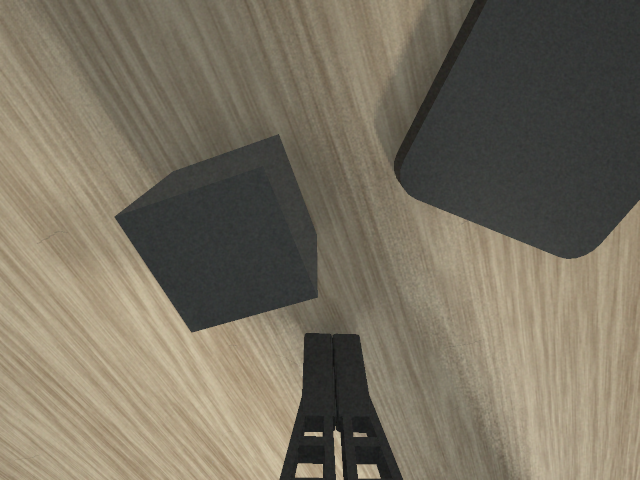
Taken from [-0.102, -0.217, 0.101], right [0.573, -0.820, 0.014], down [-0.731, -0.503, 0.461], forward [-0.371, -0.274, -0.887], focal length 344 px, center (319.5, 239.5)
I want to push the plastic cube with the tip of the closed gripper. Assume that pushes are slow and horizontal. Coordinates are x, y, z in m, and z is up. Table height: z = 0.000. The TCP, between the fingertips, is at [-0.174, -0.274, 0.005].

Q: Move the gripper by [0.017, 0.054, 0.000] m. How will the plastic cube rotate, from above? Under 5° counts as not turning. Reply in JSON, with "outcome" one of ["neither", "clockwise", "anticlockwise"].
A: {"outcome": "clockwise"}

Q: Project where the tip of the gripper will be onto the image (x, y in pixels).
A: [221, 232]
